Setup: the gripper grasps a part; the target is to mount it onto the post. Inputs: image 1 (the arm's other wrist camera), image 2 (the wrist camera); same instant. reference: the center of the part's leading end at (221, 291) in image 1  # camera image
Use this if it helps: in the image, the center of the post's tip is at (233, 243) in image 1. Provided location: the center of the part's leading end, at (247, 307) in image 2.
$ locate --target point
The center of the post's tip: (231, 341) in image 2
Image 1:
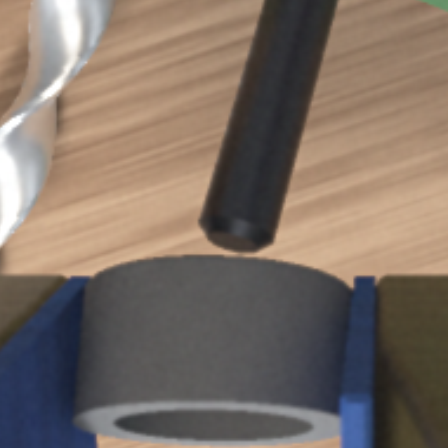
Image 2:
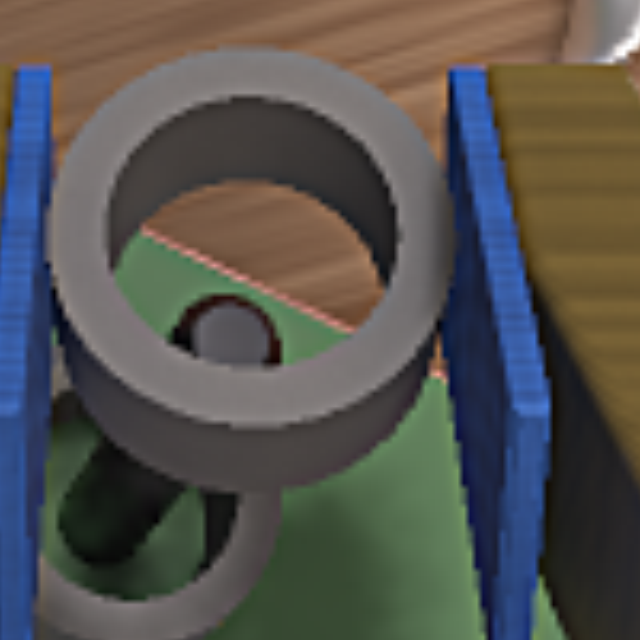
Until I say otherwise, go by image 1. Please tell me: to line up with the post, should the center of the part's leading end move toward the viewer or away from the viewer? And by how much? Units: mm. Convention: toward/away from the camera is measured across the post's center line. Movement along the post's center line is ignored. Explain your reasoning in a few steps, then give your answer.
Image 1: leading end at (221, 291), post at (233, 243)
Image 2: leading end at (247, 307), post at (231, 341)
Let g be the gap along the axis, d the offset away from image 1's camera, and s the offset to the right in image 1
s ≈ 0.2 mm
In image 1 it looks 4.6 mm out along the axis: 0.95 g + 0.31 d = 4.6
In image 2 it looks 2.3 mm out along the axis: 0.38 g + 0.85 d - 0.36 s = 2.3
Solving: g = 4.6 mm, d = 0.7 mm
So: Toward, 0.7 mm

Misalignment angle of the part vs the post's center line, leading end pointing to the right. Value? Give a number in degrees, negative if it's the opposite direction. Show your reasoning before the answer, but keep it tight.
Leading end at (221, 291)
10 mm back along its center line: (215, 399)
If it were straight, that would be at (192, 395)
The difference has a component of 23.8 px to the right
At about 11.13 px/mm, that's 23.8 / 11.13 = 2.1 mm
Its back end leans asin(2.1 / 10) = 12° that way, so its leading end points to the left
So: -12

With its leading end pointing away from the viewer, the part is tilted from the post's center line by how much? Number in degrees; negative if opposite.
-1
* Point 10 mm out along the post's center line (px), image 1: (204, 344)
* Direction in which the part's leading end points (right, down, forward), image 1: [0.00, -0.92, 0.39]
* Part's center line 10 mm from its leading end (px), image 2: (250, 243)
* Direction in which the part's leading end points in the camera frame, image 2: [0.00, 0.55, 0.84]
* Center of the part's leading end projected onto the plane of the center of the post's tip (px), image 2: (231, 329)
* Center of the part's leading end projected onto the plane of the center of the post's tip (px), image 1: (234, 246)

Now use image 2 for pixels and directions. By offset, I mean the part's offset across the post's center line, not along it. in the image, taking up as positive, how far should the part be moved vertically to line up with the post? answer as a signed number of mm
-0.8 mm

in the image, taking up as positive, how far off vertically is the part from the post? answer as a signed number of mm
+0.8 mm
